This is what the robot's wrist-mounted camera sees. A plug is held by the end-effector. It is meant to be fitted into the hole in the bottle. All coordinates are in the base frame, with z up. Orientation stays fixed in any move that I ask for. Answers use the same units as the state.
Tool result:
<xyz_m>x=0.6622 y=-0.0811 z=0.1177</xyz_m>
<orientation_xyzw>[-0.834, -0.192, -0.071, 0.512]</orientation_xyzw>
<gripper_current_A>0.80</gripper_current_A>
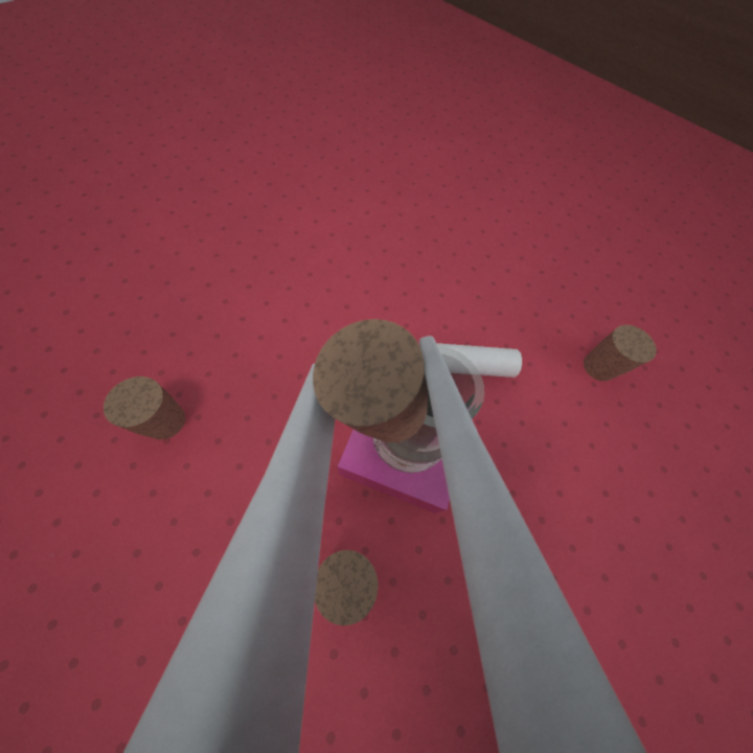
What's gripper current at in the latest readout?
0.80 A
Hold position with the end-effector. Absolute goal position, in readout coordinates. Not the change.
x=0.6622 y=-0.0811 z=0.1177
